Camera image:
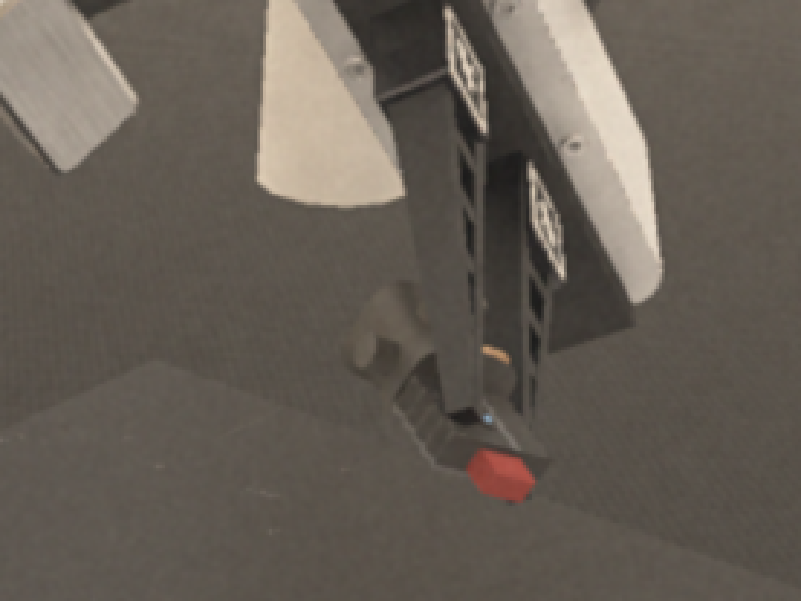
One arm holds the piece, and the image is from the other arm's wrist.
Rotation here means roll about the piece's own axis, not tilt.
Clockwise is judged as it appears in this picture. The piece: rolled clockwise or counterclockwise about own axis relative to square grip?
Counterclockwise
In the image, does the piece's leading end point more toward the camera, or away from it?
Toward
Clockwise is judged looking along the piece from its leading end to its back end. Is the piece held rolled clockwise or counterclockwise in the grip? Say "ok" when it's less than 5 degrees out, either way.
Counterclockwise
